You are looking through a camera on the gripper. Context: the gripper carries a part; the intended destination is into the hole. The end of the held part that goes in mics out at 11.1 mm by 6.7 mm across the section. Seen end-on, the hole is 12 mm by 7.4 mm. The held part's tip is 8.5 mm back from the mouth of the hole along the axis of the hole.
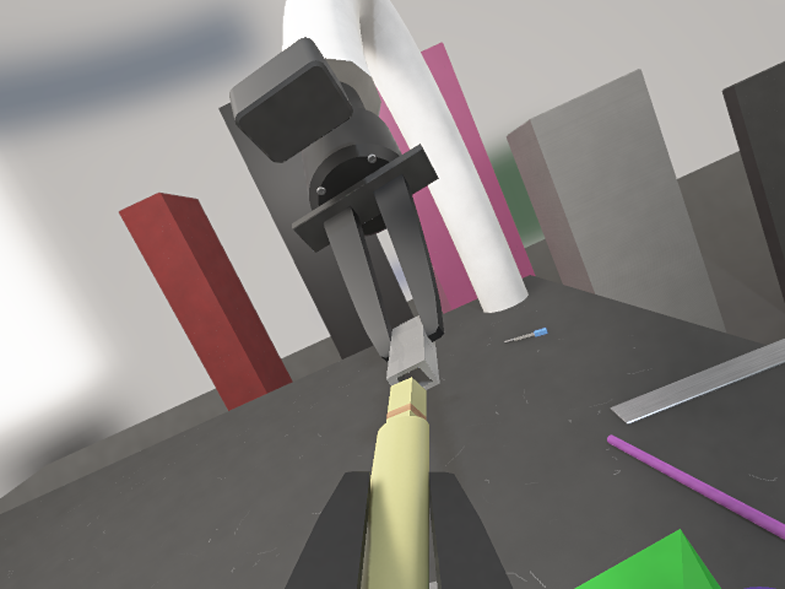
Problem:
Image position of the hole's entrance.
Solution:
[413, 381]
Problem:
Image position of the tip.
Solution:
[406, 388]
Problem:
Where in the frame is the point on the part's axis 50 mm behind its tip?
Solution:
[395, 529]
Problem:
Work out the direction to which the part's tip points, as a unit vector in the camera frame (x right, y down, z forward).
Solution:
[0.08, -0.43, 0.90]
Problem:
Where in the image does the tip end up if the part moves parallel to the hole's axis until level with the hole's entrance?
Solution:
[407, 375]
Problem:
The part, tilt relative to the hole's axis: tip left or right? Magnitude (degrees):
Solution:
Right, 1.9°
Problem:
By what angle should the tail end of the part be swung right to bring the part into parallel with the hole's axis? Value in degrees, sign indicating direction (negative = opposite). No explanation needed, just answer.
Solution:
1.9
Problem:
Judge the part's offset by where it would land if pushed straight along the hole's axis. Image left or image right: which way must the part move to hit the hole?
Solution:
Image right
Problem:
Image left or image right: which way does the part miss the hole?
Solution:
Image left
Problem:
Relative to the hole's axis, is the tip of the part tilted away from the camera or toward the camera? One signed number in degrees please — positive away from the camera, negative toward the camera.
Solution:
-7.4
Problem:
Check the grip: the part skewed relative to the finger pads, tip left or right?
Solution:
Right
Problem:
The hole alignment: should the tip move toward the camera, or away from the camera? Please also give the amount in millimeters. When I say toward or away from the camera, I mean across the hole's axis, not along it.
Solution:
Away, 2 mm
